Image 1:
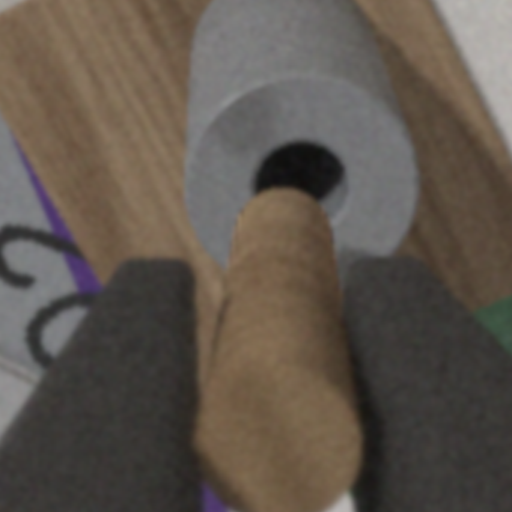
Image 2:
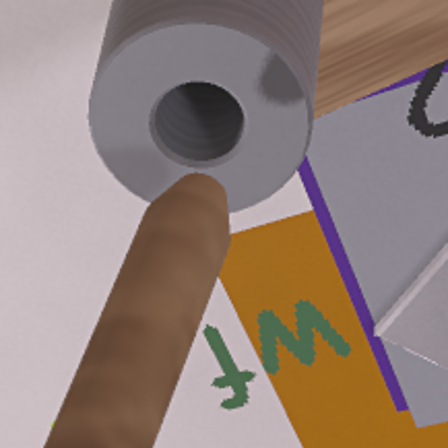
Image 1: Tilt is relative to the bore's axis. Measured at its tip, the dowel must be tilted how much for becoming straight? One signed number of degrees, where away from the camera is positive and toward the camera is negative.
-10.1°
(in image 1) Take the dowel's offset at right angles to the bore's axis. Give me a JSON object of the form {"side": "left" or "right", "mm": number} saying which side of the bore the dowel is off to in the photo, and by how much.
{"side": "left", "mm": 2}
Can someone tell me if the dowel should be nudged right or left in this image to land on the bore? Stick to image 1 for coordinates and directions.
It should be nudged right.
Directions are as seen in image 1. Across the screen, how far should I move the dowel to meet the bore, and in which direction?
2 mm to the right
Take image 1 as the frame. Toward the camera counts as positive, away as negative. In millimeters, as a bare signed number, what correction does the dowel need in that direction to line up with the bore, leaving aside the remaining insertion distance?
1
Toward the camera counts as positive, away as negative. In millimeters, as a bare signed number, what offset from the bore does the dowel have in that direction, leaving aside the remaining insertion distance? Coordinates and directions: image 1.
-1
